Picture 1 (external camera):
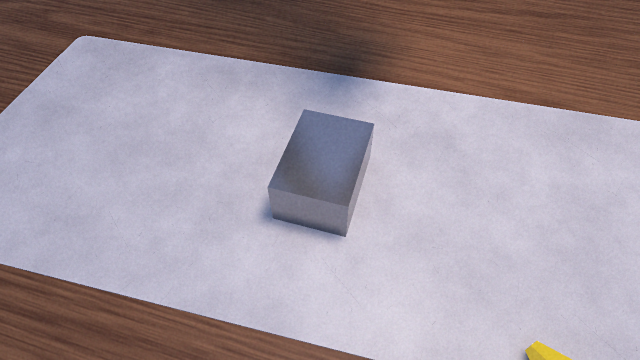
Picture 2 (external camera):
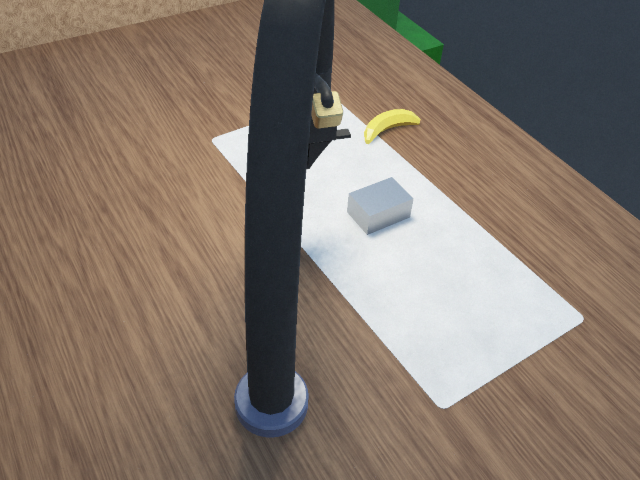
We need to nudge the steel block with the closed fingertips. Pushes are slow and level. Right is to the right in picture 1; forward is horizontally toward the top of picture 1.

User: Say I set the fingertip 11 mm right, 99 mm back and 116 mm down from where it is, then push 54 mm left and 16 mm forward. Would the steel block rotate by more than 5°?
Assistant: Yes
